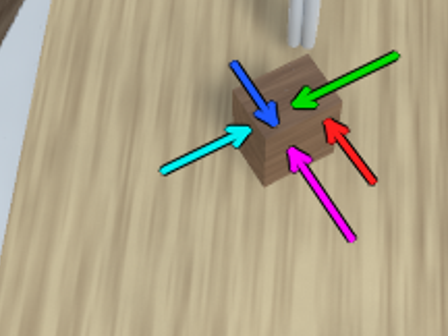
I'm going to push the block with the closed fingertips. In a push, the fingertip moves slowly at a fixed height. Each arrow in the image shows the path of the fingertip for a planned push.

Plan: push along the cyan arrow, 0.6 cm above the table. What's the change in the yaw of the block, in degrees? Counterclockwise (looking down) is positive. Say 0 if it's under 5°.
-26

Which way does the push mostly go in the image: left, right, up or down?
right

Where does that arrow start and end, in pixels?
From (163, 170) to (247, 129)
